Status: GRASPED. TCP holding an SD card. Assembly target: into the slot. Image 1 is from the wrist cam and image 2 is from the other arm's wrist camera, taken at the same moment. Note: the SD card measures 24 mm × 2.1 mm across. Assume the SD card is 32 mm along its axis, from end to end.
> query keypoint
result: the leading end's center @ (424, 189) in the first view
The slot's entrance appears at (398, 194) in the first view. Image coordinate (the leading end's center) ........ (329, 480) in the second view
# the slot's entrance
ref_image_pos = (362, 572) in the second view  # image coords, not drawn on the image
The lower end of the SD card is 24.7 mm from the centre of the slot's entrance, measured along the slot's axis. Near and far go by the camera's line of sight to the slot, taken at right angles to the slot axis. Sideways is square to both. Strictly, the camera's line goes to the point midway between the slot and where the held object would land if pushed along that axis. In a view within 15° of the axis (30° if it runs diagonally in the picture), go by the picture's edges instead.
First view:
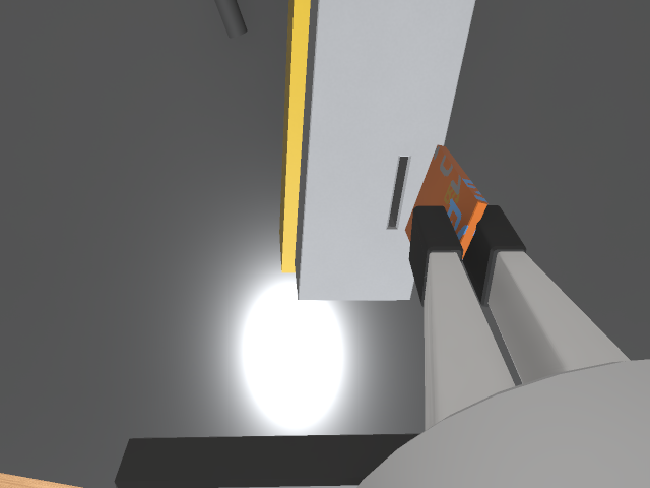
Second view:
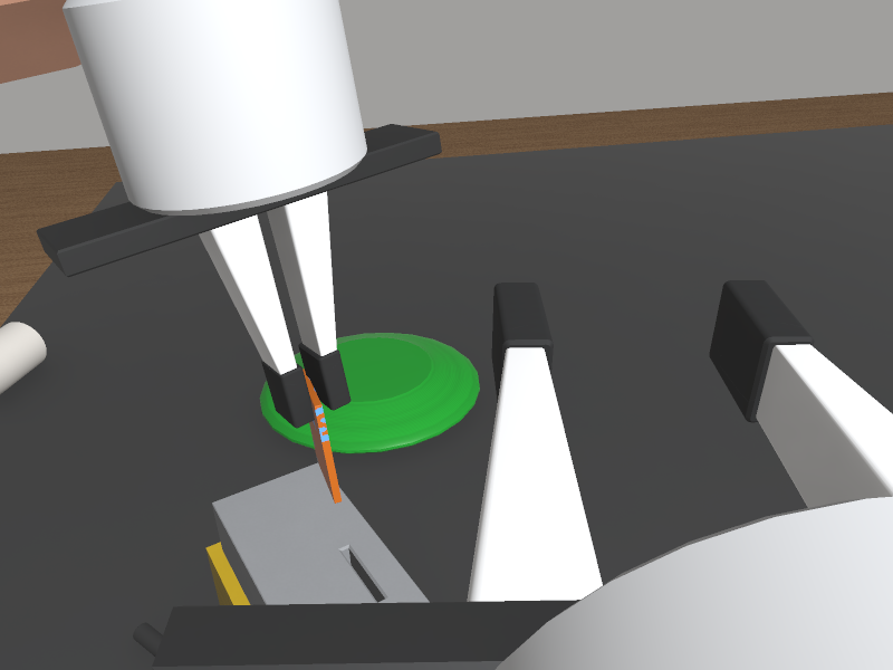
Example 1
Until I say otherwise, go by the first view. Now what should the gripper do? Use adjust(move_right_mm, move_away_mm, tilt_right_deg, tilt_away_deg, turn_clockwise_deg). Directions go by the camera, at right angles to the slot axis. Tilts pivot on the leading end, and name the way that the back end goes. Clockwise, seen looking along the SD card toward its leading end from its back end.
adjust(-6.9, 13.7, -1, 5, -11)
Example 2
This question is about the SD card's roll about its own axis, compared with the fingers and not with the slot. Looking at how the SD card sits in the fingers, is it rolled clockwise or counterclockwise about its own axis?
Clockwise
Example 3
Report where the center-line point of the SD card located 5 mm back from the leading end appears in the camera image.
(428, 197)
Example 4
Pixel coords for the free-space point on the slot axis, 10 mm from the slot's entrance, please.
(405, 211)
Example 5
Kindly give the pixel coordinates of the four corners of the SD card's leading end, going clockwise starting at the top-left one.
(437, 144), (445, 146), (412, 231), (404, 229)
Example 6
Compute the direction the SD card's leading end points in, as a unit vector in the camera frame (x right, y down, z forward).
[-0.07, -0.50, 0.86]
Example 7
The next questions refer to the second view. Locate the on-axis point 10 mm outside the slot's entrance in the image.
(359, 547)
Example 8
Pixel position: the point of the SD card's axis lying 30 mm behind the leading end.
(310, 393)
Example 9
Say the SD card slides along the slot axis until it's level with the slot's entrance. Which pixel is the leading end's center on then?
(337, 543)
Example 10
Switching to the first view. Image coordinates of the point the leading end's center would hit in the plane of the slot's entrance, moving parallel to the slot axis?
(403, 147)
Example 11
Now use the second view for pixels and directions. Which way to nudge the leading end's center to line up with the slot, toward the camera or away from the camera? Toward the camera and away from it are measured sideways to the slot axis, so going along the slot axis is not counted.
Toward
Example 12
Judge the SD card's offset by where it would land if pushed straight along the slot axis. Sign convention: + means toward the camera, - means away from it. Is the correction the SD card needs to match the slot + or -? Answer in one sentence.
The correction is +.
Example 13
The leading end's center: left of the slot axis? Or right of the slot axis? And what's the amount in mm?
Left, 6.3 mm
